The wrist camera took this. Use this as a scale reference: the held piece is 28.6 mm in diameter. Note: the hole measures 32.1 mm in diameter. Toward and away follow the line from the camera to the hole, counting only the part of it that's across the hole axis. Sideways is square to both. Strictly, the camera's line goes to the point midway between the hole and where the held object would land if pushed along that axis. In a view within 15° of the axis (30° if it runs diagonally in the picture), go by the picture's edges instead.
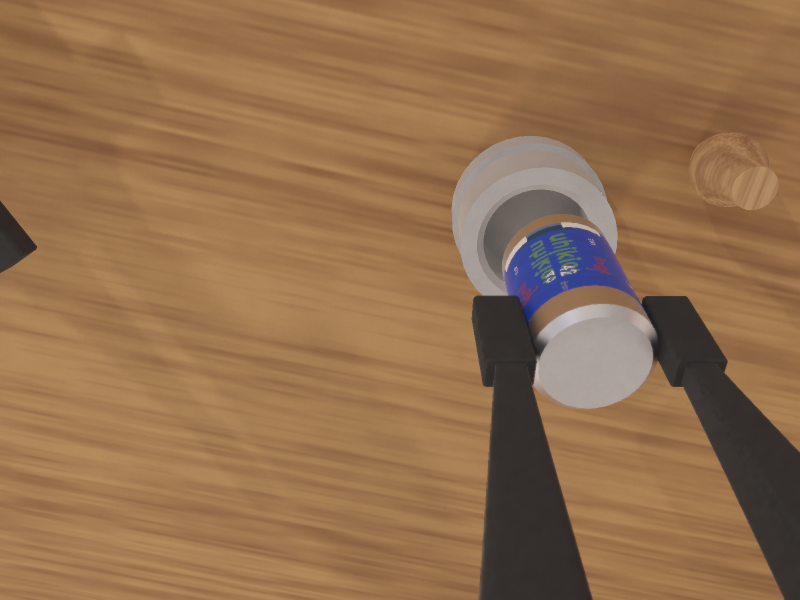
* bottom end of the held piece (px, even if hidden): (554, 258)
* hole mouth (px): (538, 244)
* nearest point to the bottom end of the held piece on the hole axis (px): (547, 269)
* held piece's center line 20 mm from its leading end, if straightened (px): (566, 288)
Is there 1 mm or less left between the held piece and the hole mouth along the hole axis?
no
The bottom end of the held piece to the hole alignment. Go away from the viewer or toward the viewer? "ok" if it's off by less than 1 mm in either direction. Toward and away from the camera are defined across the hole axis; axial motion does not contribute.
away
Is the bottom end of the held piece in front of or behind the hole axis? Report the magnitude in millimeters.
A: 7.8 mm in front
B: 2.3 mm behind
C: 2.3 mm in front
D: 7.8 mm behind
C
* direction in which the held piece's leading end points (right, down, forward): [-0.01, -0.54, 0.84]
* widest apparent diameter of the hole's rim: 111 px
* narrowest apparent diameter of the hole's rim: 100 px
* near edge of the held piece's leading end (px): (540, 221)
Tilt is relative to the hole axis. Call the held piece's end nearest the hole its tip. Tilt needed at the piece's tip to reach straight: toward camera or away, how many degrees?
Away, 9°
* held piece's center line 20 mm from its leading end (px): (569, 298)
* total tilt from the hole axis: 9°
